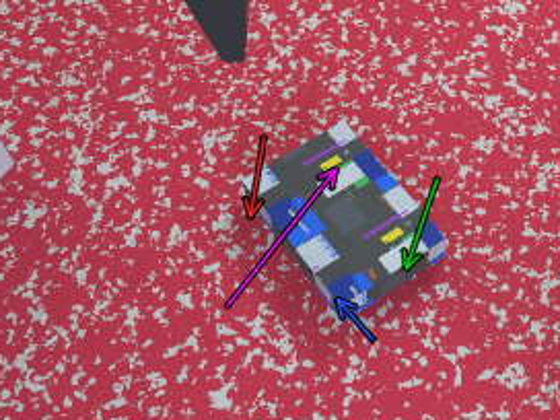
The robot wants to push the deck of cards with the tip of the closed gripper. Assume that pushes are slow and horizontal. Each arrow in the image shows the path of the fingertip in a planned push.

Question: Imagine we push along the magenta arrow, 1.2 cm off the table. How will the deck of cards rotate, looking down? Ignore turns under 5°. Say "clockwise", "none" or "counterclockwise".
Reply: clockwise
